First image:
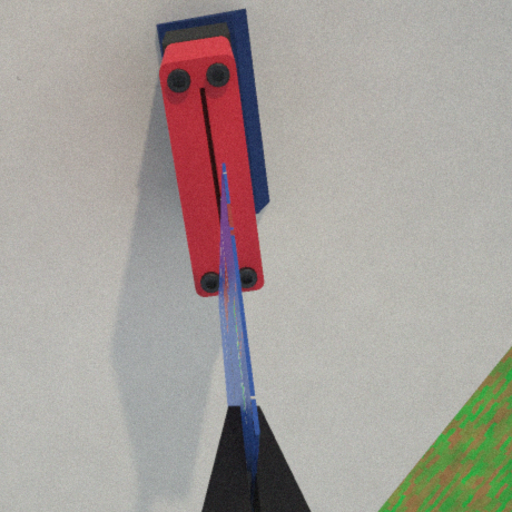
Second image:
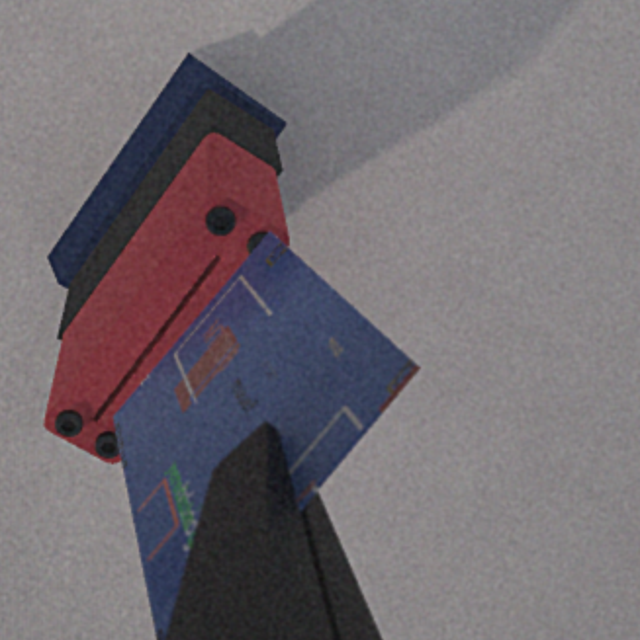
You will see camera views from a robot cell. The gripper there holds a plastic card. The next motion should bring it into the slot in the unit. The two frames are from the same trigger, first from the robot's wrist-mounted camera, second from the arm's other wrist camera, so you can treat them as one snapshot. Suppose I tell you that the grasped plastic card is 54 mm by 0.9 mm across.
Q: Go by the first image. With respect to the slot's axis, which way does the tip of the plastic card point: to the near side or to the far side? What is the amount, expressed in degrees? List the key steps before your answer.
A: If it were straight, the plastic card would be seen about 24° from end-on
It's seen about 40° from end-on
Its tail end leans 40 - 24 = 16° to the far side, so its tip points to the near side
=> 16° to the near side
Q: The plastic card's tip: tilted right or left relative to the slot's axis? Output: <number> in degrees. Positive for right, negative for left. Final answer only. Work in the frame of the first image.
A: -1
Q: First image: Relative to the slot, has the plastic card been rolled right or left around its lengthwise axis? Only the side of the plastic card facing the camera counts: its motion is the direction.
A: Right
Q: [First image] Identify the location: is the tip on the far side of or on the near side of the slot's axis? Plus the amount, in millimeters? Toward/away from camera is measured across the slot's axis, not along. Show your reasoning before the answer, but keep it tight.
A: The first image: tip at (221, 238), slot at (215, 175)
The second image: tip at (192, 324), slot at (154, 342)
Let g be the gap along the axis, d the offset away from the first image's camera, and s the offset to the right in the first image
s ≈ 0.6 mm
In the first image it looks 18.8 mm out along the axis: 0.32 g + 0.95 d = 18.8
In the second image it looks -4.3 mm out along the axis: 0.53 g - 0.7 d - 0.47 s = -4.3
Solving: g = 12.8 mm, d = 15.5 mm
=> 15.5 mm to the far side
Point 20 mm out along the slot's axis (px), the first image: (216, 198)
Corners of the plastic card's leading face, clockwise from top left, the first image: (221, 166), (225, 166), (221, 300), (218, 300)
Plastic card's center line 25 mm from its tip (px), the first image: (227, 298)
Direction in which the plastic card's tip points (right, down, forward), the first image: [-0.04, -0.59, 0.81]
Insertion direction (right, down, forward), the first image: [0.01, -0.34, 0.94]
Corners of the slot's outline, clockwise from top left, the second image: (214, 258), (220, 261), (98, 420), (93, 417)
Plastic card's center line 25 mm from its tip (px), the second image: (212, 363)
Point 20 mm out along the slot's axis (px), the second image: (151, 391)
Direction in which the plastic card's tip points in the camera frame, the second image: [-0.15, -0.11, 0.98]
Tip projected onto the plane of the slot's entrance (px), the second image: (192, 295)
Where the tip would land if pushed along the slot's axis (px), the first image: (220, 222)
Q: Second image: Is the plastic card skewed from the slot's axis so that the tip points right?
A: No
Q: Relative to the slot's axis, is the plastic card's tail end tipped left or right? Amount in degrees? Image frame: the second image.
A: 9° right
